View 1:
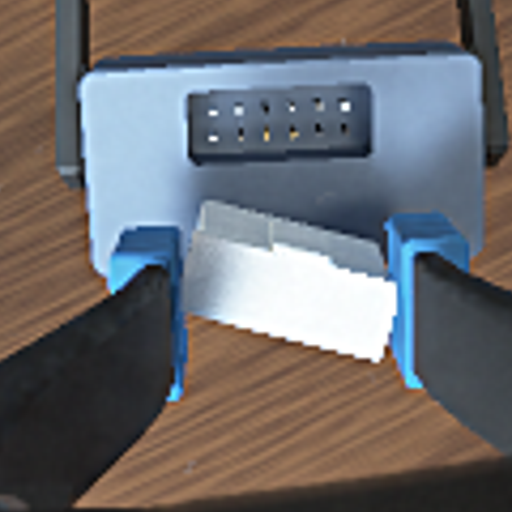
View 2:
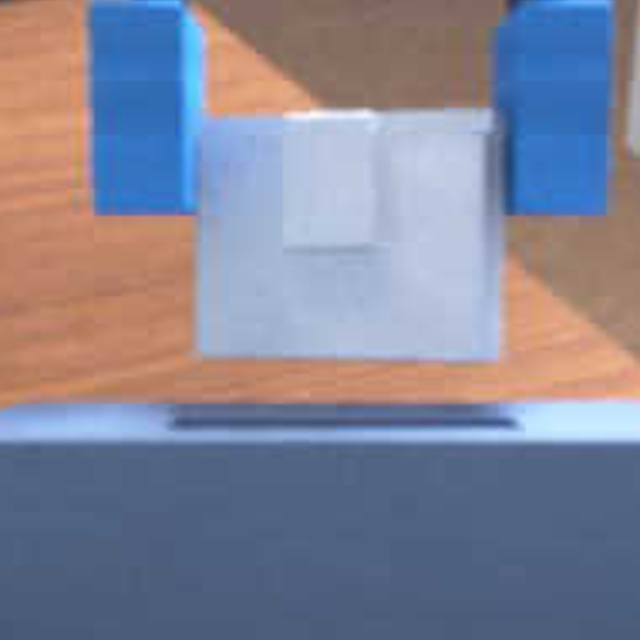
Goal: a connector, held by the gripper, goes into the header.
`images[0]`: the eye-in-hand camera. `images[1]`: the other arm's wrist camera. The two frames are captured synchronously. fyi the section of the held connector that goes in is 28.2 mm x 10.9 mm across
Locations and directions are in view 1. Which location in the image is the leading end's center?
(283, 254)

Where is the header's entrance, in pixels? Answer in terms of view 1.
(280, 124)

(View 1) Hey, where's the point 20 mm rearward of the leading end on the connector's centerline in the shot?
(287, 292)

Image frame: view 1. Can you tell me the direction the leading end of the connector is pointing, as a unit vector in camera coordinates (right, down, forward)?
[0.04, -0.21, 0.98]

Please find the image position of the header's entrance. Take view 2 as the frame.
(343, 423)

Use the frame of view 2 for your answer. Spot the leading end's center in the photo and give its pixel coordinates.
(348, 358)

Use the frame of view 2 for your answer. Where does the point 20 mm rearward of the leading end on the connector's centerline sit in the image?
(349, 149)

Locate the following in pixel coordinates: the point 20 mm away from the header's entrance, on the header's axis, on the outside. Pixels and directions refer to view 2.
(343, 180)

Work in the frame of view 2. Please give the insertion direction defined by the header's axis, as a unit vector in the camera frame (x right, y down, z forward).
[0.00, 1.00, 0.08]

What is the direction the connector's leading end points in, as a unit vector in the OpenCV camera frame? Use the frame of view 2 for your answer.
[-0.01, 1.00, 0.08]

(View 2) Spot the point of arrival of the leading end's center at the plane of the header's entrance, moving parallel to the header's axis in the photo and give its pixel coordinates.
(348, 405)

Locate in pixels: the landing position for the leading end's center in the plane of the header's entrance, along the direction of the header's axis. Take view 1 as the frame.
(282, 246)

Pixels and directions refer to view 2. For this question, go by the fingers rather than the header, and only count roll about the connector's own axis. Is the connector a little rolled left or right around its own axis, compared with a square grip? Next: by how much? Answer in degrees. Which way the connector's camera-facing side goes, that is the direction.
left, 17.7°

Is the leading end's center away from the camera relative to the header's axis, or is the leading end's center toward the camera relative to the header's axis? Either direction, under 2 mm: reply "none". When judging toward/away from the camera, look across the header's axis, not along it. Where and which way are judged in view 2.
away

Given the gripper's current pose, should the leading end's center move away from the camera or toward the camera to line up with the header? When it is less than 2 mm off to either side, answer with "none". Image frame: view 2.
toward

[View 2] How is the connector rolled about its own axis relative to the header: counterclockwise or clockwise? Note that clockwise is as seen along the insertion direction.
clockwise
